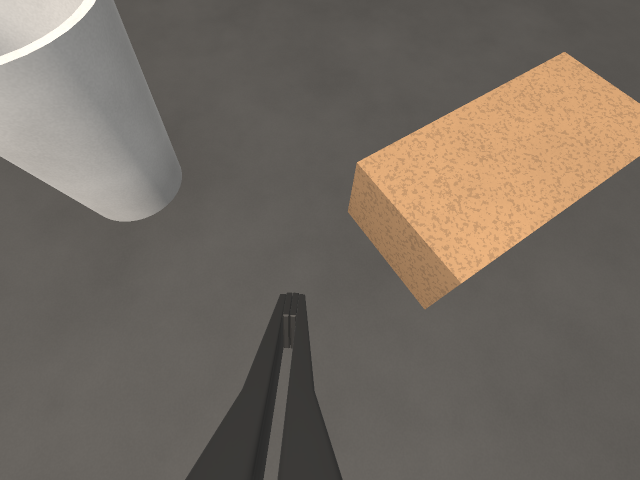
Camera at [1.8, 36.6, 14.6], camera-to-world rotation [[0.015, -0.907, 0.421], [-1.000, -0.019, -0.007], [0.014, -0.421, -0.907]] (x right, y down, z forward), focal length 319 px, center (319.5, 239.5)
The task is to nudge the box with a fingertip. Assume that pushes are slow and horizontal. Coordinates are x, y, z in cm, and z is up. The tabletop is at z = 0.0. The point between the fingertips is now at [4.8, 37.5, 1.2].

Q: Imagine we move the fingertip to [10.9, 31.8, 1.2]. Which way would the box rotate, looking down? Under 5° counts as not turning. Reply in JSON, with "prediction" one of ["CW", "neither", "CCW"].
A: {"prediction": "CW"}
